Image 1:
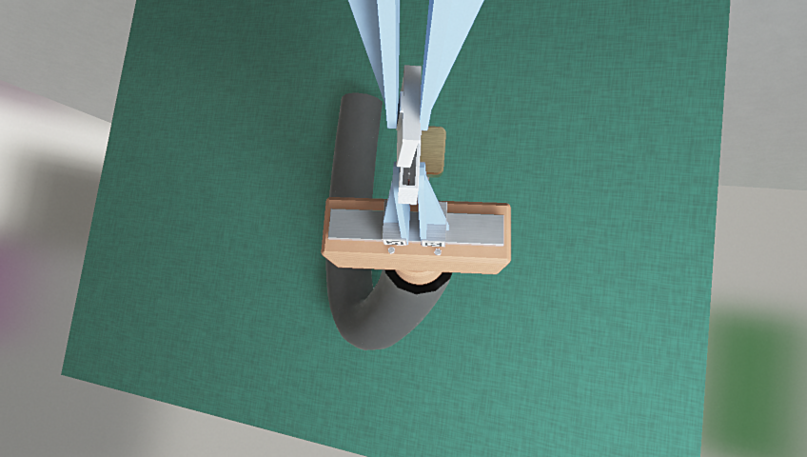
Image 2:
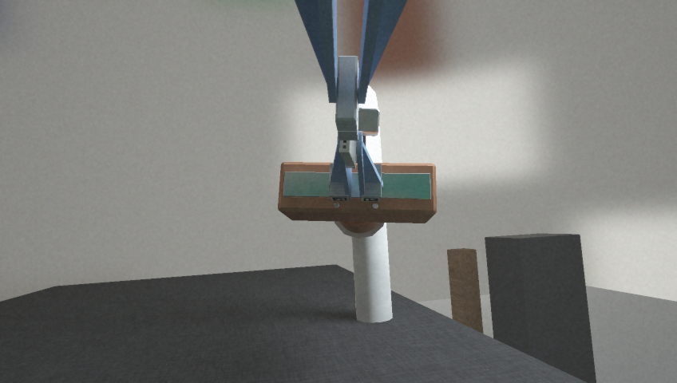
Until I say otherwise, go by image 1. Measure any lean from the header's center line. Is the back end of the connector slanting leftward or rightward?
It slants rightward.
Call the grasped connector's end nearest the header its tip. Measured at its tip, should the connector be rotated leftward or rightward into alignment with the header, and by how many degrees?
Rightward, 5°
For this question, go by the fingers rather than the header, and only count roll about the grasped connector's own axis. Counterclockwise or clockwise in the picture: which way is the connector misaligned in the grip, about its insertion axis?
counterclockwise
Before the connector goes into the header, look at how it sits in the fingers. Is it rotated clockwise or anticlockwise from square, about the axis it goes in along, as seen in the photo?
It's rotated anticlockwise from square.
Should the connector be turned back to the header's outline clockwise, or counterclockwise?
clockwise
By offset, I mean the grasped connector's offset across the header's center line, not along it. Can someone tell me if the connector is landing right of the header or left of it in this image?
It's landing left of it.
